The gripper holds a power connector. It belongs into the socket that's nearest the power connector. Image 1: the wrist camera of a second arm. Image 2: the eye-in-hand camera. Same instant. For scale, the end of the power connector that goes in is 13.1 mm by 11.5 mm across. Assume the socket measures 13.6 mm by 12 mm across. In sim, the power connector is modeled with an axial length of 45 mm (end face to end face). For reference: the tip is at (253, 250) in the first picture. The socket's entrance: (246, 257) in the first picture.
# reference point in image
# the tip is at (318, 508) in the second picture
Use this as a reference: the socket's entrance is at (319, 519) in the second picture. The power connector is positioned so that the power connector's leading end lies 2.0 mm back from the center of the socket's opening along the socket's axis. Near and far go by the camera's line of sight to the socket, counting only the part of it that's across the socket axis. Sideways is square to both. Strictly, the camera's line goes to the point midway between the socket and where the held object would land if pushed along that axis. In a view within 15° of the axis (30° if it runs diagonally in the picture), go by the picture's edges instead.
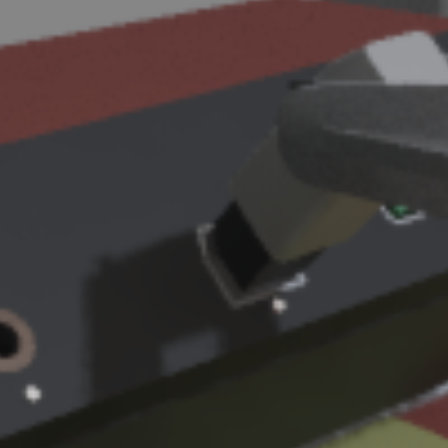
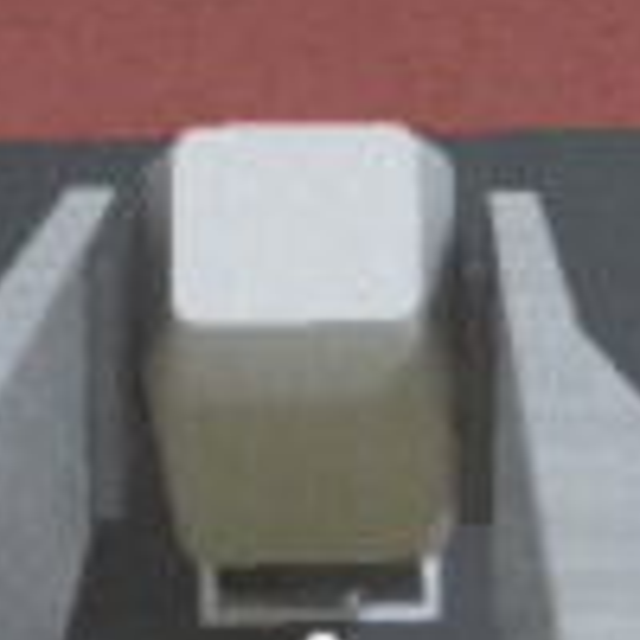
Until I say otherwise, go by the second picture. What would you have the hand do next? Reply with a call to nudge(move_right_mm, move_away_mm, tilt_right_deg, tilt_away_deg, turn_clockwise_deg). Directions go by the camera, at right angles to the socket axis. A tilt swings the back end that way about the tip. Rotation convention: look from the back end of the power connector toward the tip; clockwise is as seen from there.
nudge(0.0, 0.0, 0, 0, 0)
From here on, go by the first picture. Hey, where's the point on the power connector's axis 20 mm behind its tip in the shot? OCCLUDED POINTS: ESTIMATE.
(319, 176)
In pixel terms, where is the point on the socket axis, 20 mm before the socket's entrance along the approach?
(312, 183)
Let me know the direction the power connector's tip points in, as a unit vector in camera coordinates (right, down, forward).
[-0.42, 0.53, 0.73]
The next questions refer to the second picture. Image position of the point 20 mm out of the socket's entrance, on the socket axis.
(312, 410)
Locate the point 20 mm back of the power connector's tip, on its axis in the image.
(309, 400)
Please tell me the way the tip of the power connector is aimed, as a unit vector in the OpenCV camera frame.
[-0.01, 0.47, 0.88]
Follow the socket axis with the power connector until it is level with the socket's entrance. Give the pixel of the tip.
(319, 518)
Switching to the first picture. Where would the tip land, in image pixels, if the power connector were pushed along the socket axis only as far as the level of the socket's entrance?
(246, 257)
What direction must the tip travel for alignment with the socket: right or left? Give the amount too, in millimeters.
0.0 mm
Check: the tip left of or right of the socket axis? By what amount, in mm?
0.0 mm
